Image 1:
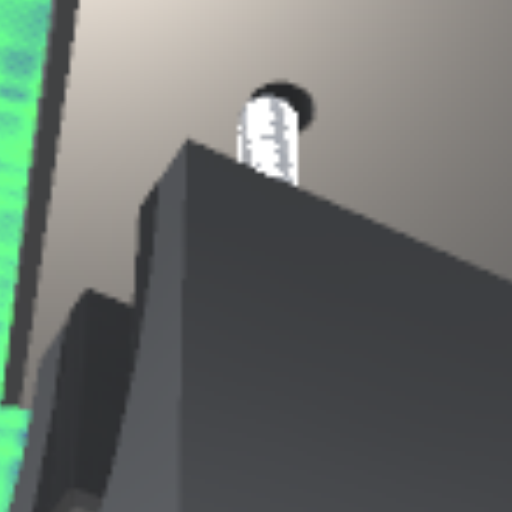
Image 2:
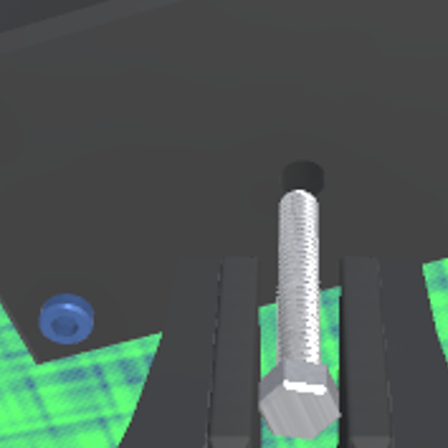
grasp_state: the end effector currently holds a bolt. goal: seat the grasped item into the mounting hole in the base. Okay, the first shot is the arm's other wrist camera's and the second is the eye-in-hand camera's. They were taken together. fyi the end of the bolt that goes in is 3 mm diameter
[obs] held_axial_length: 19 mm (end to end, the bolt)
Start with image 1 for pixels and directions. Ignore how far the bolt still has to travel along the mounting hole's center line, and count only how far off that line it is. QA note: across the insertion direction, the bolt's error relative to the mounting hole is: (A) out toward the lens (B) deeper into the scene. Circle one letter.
A
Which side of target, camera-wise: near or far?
Near.
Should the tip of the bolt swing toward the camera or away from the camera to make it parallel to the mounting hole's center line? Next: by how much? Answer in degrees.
0.0°
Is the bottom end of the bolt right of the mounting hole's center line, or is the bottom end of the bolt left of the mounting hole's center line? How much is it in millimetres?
Left, 1 mm
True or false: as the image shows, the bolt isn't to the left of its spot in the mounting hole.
False
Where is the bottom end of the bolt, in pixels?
[267, 117]
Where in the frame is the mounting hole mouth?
[280, 110]
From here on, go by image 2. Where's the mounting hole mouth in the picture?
[302, 179]
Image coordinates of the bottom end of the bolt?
[298, 204]
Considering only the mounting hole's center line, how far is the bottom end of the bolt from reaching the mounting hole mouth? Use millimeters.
2 mm
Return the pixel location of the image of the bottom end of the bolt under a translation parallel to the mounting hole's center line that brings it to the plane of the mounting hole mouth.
[298, 189]
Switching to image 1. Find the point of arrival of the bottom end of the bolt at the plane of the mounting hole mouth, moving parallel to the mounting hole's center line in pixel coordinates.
[267, 98]
